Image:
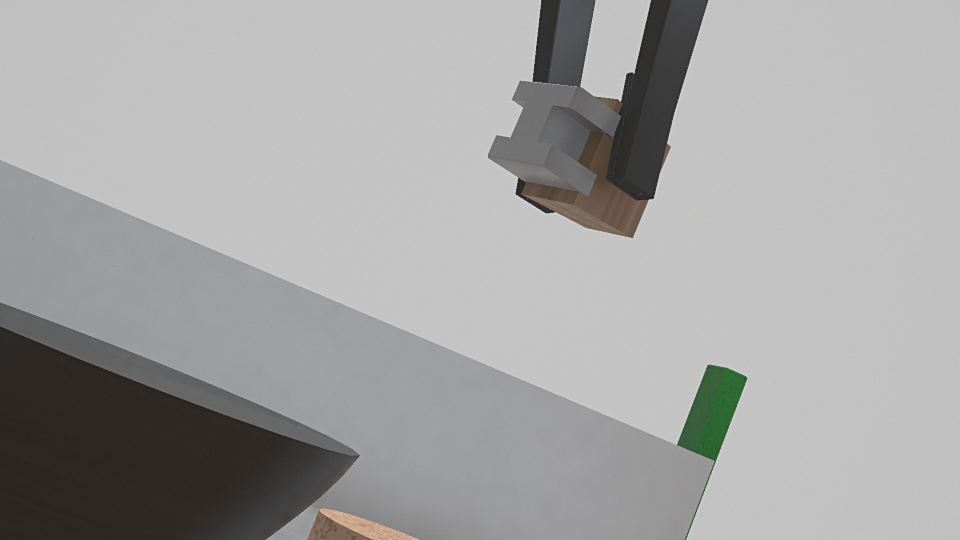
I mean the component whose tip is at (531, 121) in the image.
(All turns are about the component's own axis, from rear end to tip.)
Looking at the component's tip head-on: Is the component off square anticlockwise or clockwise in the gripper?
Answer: Clockwise
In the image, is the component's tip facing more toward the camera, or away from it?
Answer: Toward
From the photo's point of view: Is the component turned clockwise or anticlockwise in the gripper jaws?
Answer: Clockwise
